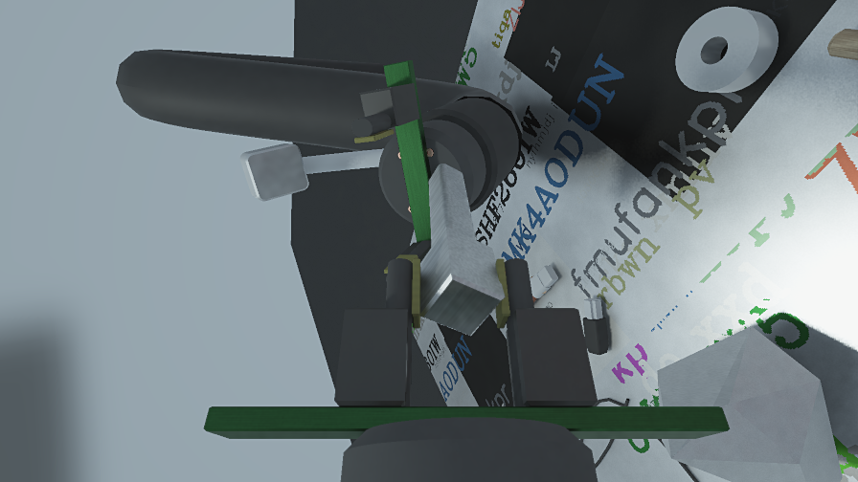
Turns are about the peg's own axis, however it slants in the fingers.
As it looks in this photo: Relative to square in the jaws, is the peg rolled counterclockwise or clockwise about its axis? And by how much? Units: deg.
29 degrees clockwise
